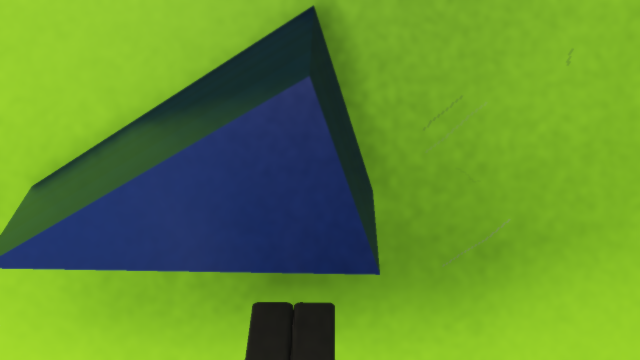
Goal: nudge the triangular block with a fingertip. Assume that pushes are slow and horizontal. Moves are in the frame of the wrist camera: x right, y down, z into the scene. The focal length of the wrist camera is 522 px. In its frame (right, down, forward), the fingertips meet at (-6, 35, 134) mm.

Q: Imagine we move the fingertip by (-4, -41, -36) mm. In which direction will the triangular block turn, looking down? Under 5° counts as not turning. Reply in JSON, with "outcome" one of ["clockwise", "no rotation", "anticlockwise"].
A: {"outcome": "anticlockwise"}
